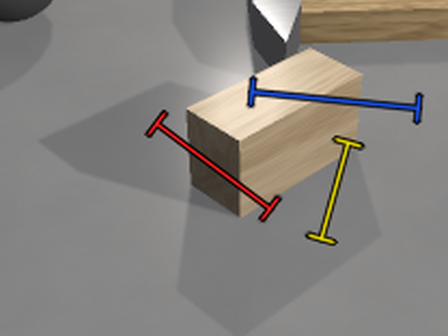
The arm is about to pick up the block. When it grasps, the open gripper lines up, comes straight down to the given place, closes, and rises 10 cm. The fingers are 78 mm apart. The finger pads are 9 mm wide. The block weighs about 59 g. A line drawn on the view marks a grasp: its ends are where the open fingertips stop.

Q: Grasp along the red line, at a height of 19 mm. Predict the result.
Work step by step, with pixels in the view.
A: Open fingertips: (156, 123) and (270, 208)
Way in: clear.
The fingers overlap it by 21 mm from their tips.
Width at the pads: 32 mm
Once gripped, the pads press on it head-on.
Weight: about 59 g
Center of mass: (276, 129), 37 mm horizontally from the middle of where it's gripped
The pads can hold that.
Answer: It's held firmly, and lifts cleanly.
